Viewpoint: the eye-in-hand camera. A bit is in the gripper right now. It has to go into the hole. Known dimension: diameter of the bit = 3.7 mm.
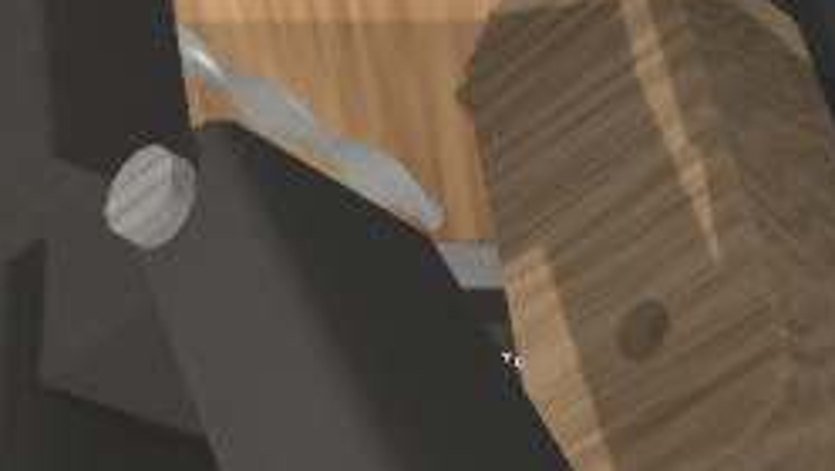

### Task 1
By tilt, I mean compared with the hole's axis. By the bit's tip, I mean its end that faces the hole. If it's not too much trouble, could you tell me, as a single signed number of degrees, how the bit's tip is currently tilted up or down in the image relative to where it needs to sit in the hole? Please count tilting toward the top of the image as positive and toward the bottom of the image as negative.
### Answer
-3°

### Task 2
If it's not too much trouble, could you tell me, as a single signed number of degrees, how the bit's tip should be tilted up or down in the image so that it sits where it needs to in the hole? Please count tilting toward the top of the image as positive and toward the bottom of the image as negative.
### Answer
+3°

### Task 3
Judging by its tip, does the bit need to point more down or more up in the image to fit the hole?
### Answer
up

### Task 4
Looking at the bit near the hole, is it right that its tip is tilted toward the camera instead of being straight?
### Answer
Yes

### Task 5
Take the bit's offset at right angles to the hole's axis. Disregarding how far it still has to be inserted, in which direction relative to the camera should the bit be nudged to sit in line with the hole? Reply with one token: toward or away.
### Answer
toward
